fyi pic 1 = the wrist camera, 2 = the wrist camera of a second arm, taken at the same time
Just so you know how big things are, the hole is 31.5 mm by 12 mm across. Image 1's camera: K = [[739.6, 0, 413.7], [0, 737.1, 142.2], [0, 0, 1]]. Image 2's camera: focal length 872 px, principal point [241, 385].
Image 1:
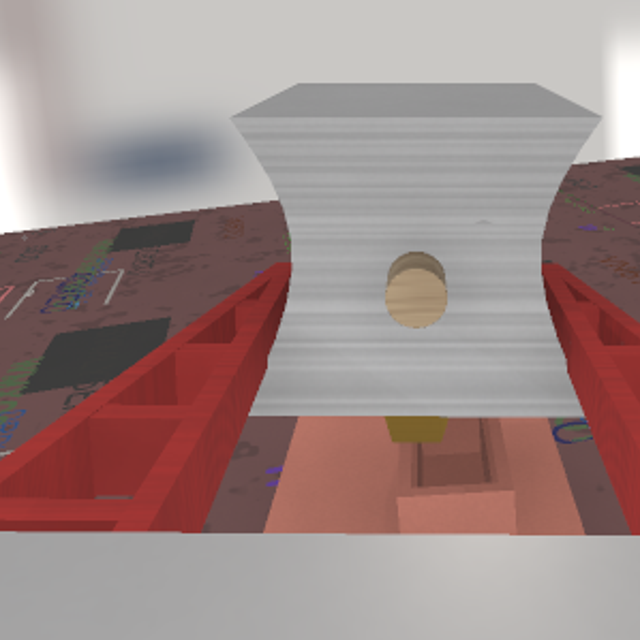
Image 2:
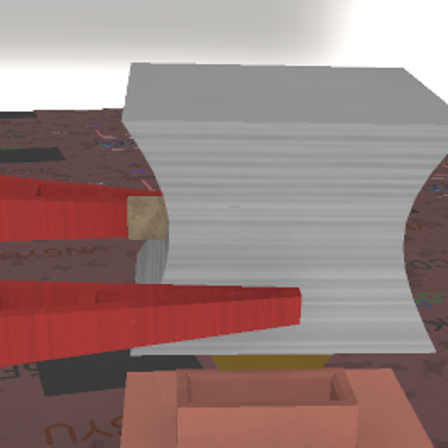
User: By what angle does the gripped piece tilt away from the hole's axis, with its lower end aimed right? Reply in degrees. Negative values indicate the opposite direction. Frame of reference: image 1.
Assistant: -4
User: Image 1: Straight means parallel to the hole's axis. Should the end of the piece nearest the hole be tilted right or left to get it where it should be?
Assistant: right
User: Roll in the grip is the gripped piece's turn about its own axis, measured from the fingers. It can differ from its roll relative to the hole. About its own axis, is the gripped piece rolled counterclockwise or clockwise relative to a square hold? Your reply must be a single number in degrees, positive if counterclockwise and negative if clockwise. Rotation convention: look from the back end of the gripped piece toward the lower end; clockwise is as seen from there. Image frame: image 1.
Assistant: 0
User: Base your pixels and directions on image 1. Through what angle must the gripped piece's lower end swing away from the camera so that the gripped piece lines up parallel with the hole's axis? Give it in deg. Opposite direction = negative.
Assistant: 0
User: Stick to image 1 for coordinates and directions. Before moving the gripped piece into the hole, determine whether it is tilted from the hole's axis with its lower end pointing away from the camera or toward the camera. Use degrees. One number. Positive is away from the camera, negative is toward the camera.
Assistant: 0
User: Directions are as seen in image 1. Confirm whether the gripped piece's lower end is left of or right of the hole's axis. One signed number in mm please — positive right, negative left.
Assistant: -6
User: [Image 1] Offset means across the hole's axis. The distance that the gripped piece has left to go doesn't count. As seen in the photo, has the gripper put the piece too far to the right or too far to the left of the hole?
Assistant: It has put it too far to the left.
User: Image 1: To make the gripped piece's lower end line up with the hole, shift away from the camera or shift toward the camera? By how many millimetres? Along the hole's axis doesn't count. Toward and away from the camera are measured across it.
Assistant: toward, 1 mm
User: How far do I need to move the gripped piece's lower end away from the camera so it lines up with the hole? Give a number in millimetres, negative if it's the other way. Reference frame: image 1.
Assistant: -1
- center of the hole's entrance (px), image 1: [450, 428]
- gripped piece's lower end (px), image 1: [417, 408]
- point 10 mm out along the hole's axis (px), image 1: [446, 377]
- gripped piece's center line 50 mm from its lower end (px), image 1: [416, 140]
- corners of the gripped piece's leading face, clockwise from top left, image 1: [396, 380], [437, 380], [441, 442], [392, 442]
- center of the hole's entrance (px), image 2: [264, 386]
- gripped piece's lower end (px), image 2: [268, 360]
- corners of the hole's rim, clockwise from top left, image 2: [190, 375], [331, 373], [341, 398], [192, 400]
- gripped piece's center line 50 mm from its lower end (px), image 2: [280, 131]
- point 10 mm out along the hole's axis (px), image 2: [266, 344]
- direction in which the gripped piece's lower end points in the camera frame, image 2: [-0.03, 0.86, 0.50]
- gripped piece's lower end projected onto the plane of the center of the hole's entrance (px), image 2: [267, 374]
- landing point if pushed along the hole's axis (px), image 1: [418, 426]
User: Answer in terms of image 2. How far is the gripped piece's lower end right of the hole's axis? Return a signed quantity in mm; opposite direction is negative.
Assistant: 1
